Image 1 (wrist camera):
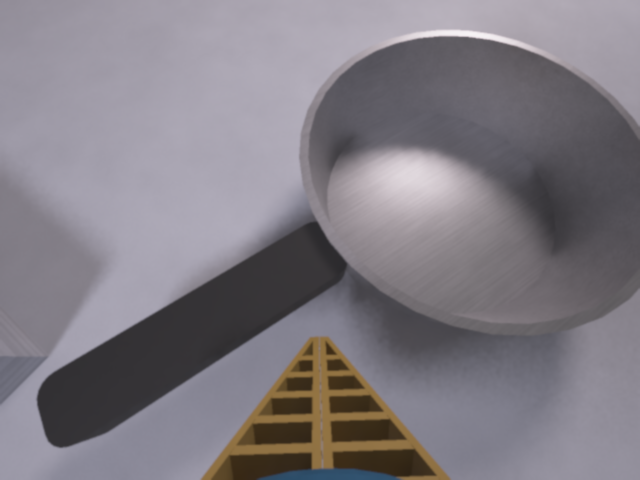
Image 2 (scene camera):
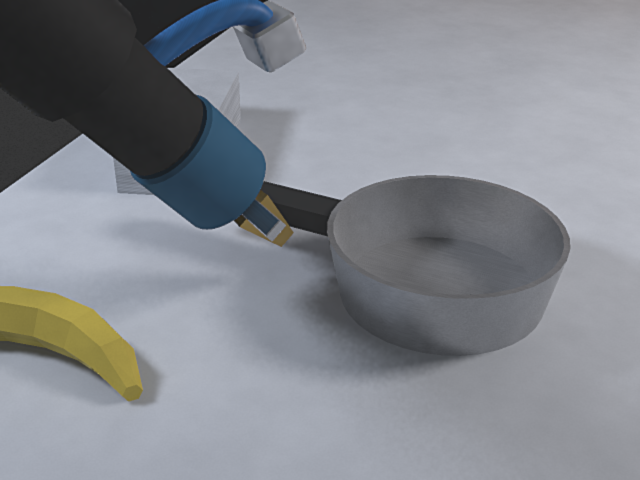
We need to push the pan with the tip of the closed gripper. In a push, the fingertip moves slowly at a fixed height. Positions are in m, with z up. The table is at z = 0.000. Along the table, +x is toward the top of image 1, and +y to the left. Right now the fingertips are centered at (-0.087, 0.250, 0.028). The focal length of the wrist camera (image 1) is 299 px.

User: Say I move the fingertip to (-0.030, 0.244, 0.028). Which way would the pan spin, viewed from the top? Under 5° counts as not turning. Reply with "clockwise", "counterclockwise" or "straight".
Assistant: clockwise

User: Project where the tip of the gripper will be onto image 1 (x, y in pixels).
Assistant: (334, 202)

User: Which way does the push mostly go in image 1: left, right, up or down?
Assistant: up

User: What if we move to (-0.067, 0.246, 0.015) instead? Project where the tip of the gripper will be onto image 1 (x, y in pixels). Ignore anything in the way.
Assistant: (327, 298)

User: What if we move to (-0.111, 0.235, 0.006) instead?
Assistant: (356, 417)

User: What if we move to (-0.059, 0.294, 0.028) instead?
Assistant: (202, 271)

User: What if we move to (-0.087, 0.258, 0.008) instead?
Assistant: (298, 350)

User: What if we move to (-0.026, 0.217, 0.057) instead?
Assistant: (418, 149)
